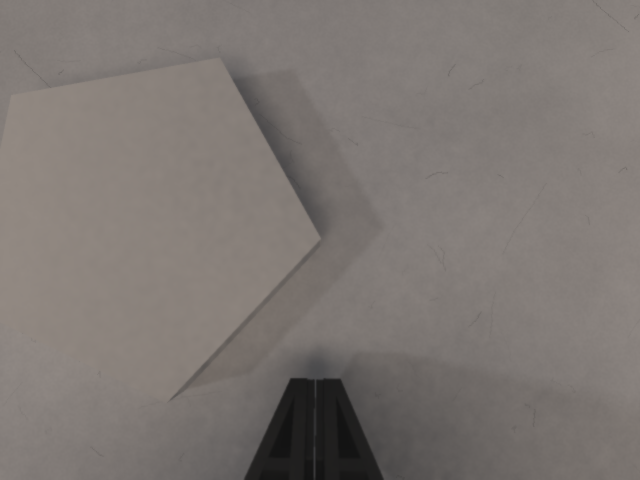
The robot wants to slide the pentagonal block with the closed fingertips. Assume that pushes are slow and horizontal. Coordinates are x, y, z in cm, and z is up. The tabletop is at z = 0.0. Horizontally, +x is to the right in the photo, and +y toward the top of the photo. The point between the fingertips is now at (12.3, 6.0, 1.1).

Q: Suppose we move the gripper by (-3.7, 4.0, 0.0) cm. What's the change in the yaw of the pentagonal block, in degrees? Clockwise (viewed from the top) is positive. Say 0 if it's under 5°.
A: 0

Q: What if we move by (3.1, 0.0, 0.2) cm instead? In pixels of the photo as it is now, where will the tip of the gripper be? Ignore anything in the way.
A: (448, 407)
